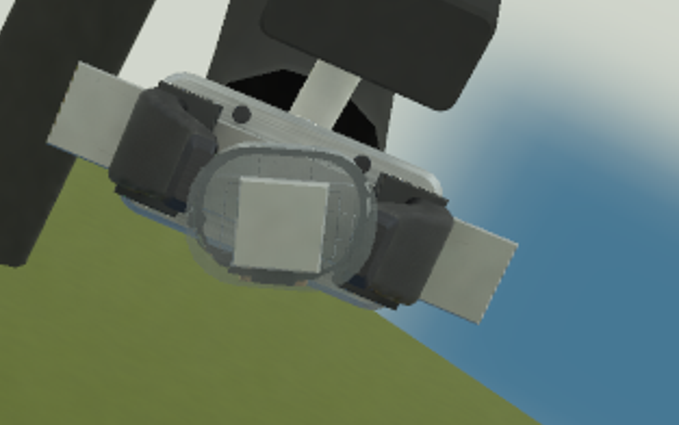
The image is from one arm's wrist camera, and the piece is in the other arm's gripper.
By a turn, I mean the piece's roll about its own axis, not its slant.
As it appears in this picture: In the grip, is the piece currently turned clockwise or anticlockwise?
anticlockwise
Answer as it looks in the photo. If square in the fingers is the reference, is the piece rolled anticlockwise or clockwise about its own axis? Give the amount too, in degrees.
18° anticlockwise
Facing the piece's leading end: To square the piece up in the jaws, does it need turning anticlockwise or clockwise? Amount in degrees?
18° clockwise
